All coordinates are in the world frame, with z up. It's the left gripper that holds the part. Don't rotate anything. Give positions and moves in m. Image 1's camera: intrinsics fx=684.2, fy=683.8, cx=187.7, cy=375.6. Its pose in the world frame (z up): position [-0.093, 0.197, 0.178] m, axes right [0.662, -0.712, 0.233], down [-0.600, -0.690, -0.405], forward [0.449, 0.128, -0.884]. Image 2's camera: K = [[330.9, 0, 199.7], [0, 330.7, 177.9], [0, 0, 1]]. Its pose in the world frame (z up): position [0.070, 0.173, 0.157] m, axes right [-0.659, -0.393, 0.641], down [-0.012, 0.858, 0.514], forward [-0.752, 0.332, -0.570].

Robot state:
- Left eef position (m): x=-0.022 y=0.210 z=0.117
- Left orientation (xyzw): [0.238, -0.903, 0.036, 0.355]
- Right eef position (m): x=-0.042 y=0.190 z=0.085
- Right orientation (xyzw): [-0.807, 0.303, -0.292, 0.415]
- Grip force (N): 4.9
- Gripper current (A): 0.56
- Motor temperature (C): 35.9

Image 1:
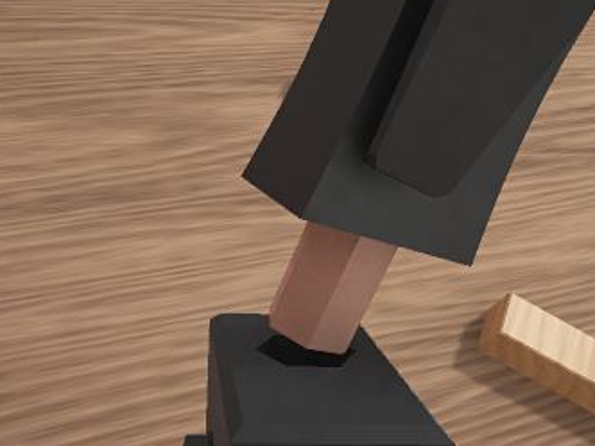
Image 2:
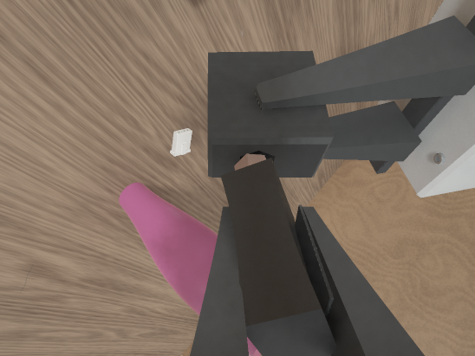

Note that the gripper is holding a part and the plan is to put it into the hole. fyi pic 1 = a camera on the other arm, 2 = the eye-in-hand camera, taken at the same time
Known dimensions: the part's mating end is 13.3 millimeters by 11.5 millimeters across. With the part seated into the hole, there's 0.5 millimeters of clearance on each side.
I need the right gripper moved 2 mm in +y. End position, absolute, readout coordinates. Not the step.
x=-0.042 y=0.192 z=0.085
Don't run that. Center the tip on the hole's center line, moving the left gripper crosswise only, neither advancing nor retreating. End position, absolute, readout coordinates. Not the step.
x=-0.023 y=0.209 z=0.118
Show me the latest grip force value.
4.9 N
